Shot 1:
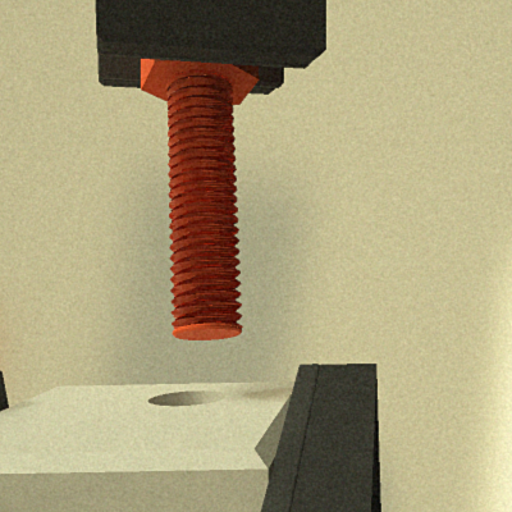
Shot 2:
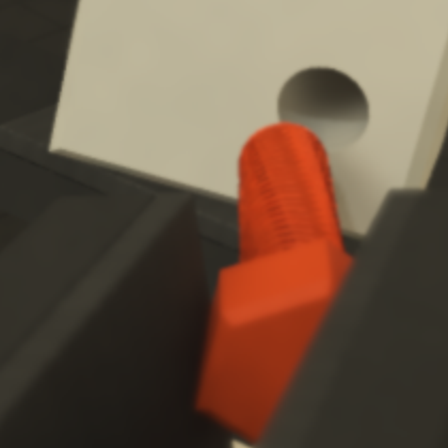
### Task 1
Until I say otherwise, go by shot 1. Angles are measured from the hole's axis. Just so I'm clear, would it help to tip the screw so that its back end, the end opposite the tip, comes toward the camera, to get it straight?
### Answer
Yes
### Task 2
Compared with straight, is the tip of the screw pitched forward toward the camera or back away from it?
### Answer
The tip is pitched forward toward the camera.
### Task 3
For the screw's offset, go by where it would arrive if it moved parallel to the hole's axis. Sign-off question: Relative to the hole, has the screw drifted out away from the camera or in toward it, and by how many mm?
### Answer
In toward the camera, 2.0 mm
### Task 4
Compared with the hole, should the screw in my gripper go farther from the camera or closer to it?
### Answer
It should go farther from the camera.
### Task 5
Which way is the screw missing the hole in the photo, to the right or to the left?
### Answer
It's missing it to the right.
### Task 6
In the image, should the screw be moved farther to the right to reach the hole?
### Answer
No
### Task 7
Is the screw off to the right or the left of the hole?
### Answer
It's off to the right.
